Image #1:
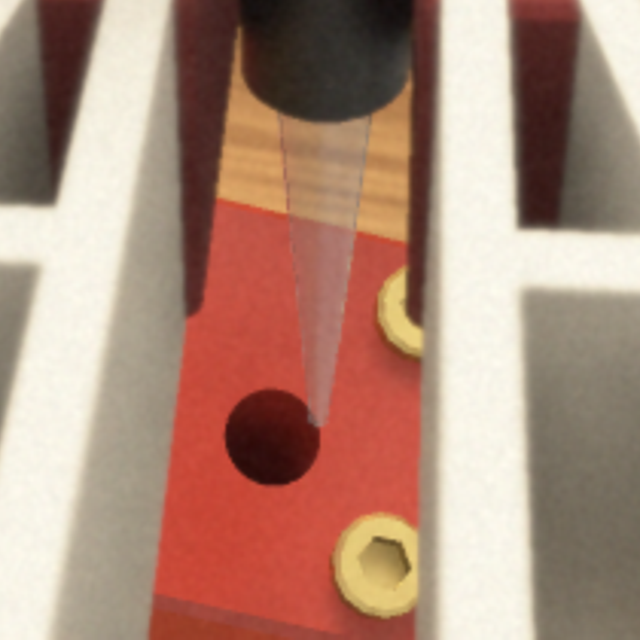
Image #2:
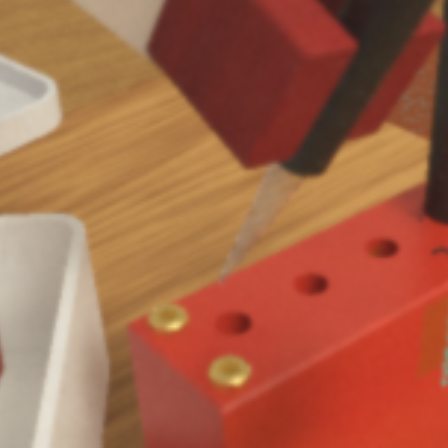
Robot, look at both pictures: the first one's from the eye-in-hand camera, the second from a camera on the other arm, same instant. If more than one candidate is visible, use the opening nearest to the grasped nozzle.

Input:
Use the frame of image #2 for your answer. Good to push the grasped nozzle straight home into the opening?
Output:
No. Swing the grasped nozzle's tail end 24° left and 13° away from the camera, pivoting on its bottom. Move the grasped nozzle 2 mm right. Then slide it straight in.
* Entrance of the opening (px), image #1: [272, 437]
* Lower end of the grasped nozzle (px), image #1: [318, 419]
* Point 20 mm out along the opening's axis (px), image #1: [326, 361]
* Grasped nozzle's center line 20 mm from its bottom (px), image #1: [322, 198]
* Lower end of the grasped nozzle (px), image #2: [220, 282]
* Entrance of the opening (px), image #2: [233, 323]
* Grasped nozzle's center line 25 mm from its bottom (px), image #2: [282, 179]
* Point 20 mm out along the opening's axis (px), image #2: [227, 227]
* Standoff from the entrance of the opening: 9 mm
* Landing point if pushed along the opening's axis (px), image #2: [223, 325]
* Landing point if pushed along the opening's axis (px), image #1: [294, 451]
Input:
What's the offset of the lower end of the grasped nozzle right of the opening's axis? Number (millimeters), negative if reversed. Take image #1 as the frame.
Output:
+1
